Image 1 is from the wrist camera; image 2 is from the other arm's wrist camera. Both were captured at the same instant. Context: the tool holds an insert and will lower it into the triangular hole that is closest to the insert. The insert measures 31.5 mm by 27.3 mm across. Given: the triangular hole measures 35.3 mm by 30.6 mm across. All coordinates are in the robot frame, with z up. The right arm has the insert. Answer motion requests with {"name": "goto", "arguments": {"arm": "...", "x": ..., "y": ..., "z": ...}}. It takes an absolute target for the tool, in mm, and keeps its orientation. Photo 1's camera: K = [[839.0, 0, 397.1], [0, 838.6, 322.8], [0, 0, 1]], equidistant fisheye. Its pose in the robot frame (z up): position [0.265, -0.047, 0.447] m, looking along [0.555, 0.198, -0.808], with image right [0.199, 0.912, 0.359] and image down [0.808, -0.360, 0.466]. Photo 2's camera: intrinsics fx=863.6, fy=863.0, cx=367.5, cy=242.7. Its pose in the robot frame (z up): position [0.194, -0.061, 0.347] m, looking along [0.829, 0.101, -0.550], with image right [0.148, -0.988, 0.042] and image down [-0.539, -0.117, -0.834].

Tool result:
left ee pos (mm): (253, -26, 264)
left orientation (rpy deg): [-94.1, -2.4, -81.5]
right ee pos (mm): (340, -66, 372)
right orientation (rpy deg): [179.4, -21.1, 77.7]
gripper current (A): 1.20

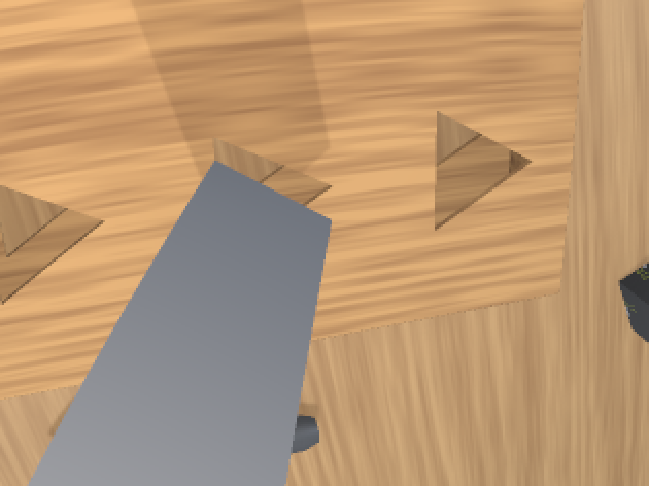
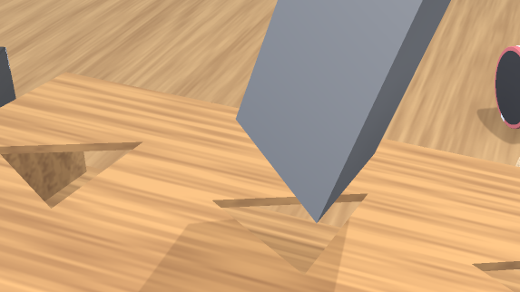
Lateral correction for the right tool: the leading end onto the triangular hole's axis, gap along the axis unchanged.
{"name": "goto", "arguments": {"arm": "right", "x": 340, "y": -63, "z": 372}}
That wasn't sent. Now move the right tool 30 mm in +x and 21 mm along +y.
{"name": "goto", "arguments": {"arm": "right", "x": 370, "y": -45, "z": 372}}
